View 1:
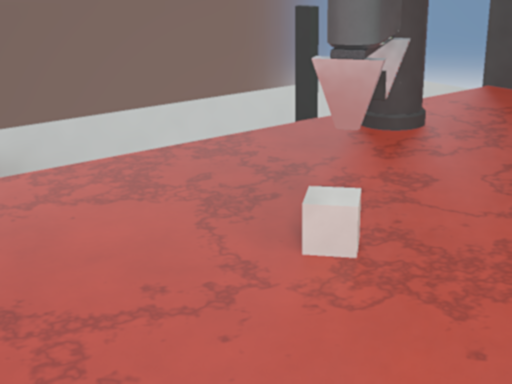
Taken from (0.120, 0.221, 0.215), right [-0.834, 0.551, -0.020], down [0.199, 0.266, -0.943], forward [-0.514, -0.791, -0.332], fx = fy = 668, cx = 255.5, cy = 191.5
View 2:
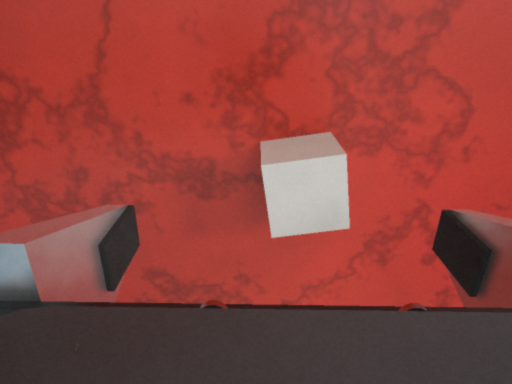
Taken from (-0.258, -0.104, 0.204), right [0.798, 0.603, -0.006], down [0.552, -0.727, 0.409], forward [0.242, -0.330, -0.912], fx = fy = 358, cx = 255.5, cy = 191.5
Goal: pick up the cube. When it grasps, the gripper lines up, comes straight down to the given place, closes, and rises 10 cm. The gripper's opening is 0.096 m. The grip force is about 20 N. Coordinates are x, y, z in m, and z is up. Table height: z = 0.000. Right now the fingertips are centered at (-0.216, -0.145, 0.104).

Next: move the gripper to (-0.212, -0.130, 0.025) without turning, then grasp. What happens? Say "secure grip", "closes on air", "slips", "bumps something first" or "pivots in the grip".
slips

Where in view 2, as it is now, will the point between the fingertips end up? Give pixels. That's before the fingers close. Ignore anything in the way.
(298, 134)

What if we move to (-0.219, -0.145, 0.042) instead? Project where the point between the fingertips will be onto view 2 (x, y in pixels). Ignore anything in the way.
(271, 159)

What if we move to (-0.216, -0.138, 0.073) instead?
(292, 175)

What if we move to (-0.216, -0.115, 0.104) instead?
(351, 156)
